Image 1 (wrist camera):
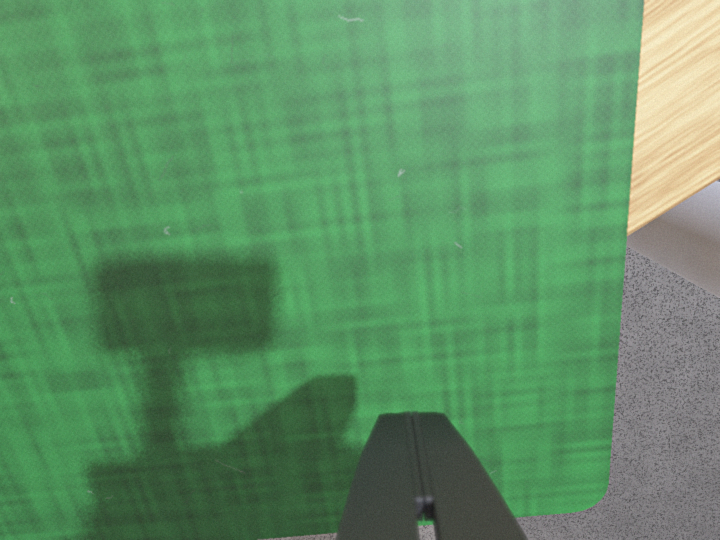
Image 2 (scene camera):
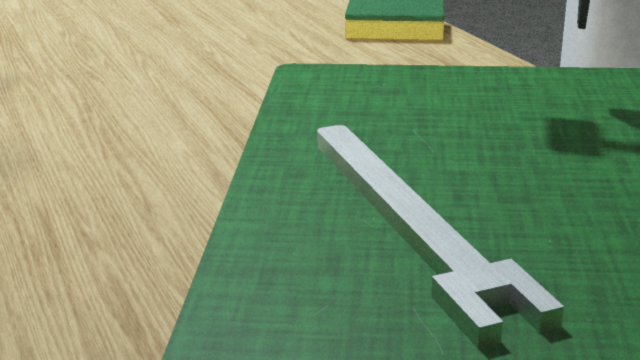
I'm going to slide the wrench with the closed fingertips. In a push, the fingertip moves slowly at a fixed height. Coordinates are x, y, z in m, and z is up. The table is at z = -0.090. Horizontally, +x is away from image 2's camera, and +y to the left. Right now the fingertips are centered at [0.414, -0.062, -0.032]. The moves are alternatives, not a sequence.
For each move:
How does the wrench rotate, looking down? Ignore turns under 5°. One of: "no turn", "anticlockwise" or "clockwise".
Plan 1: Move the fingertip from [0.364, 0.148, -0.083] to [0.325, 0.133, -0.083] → no turn
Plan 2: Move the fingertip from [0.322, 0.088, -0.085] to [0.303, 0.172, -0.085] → anticlockwise
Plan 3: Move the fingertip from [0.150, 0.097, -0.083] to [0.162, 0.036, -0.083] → anticlockwise
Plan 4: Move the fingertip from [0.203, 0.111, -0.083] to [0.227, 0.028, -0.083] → clockwise
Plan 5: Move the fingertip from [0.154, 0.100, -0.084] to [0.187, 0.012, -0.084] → anticlockwise
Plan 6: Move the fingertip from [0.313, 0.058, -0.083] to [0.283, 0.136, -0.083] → anticlockwise
